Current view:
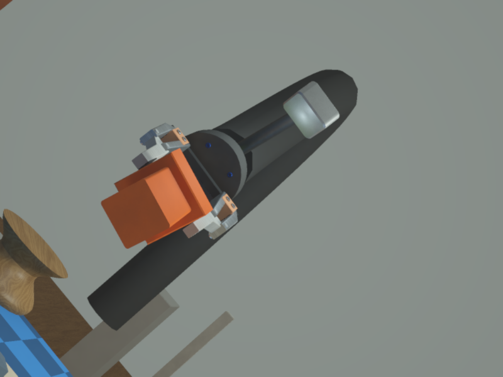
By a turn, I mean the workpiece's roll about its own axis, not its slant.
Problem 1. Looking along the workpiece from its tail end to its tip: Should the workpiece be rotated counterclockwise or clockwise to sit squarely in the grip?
clockwise

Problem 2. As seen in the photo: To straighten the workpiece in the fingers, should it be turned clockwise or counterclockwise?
counterclockwise
